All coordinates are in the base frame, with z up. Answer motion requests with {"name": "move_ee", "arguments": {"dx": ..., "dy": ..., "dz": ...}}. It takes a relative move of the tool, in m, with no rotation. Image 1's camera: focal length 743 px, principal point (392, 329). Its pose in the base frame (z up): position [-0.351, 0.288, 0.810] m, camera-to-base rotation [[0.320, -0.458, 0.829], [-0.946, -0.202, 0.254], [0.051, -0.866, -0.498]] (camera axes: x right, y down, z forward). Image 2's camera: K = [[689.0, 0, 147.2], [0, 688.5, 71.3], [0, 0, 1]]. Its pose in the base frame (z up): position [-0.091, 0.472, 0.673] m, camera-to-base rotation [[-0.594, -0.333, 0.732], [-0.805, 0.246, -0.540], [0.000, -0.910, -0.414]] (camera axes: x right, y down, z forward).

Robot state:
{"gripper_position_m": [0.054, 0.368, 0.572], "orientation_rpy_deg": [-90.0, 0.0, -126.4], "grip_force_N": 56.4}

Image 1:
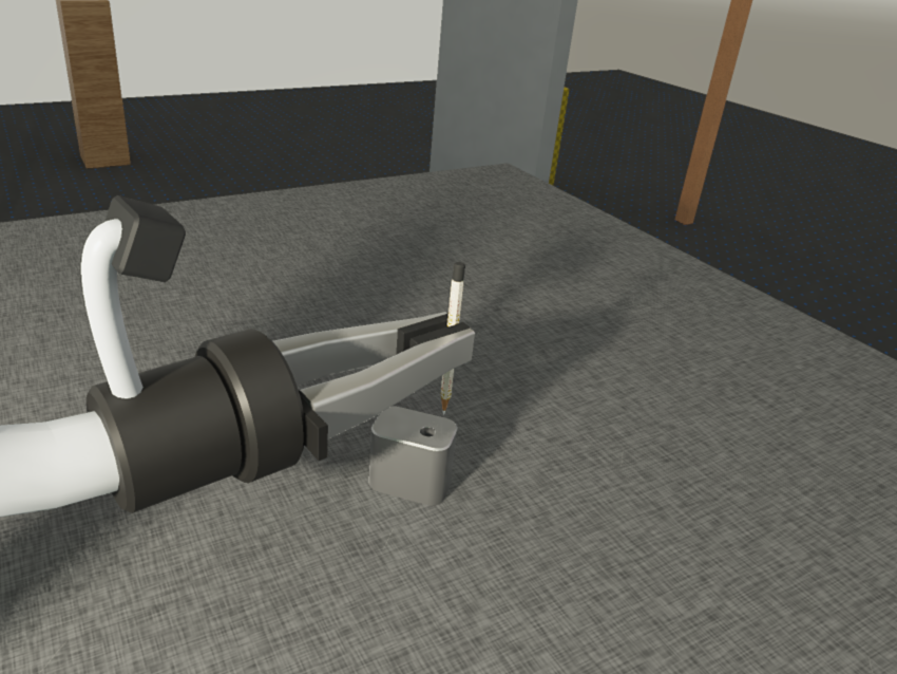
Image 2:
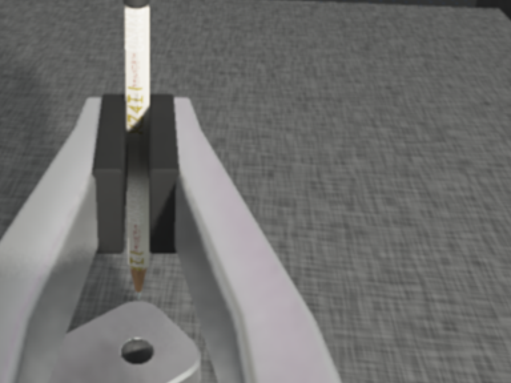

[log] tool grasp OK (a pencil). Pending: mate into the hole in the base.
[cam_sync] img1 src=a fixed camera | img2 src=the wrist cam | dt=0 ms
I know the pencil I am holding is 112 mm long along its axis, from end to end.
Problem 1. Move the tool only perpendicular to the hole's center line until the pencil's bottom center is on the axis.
{"name": "move_ee", "arguments": {"dx": -0.010, "dy": 0.008, "dz": 0.000}}
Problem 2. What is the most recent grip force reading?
56.4 N
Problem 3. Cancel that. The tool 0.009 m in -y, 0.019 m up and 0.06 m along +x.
{"name": "move_ee", "arguments": {"dx": 0.060, "dy": -0.009, "dz": 0.019}}
